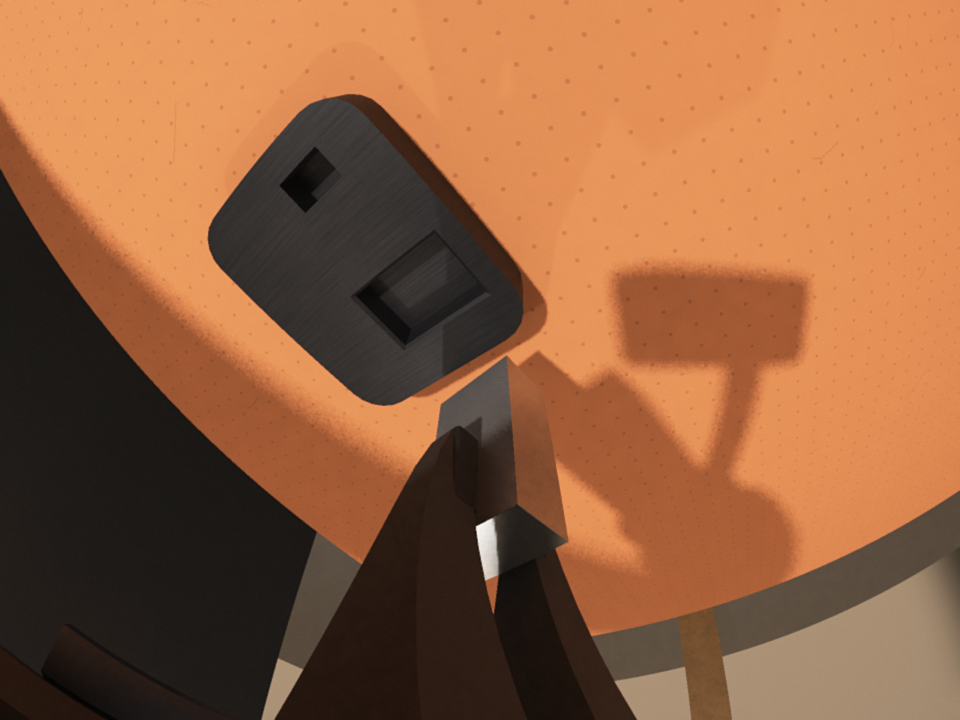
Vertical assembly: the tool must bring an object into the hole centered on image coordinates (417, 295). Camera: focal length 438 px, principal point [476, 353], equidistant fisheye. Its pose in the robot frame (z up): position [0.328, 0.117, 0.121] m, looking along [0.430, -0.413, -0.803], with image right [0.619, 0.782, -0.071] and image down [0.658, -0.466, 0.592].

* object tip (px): [491, 398]
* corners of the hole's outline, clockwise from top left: [354, 297], [434, 234], [485, 293], [404, 347]
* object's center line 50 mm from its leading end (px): [493, 532]
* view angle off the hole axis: 30.9 degrees
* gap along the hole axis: 6.0 mm
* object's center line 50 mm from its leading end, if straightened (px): [480, 546]
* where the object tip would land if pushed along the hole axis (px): [492, 385]
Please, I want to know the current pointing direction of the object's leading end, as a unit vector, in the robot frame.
[0.06, -0.11, -0.99]
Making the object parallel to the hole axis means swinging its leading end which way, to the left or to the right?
right
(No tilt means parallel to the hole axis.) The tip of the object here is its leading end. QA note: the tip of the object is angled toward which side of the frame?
Left
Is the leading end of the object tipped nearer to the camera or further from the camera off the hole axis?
further
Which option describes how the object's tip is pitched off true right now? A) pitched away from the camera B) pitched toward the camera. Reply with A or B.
A
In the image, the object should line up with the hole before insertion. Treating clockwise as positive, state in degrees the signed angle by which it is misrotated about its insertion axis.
-3.9°
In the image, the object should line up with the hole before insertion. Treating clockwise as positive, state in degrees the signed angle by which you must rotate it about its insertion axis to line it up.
+3.9°
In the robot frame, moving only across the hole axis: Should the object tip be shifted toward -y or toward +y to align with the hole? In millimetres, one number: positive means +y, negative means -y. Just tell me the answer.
+2.7
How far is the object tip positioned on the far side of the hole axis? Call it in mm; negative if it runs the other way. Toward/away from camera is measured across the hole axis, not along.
+26.9
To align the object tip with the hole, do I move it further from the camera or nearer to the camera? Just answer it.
nearer
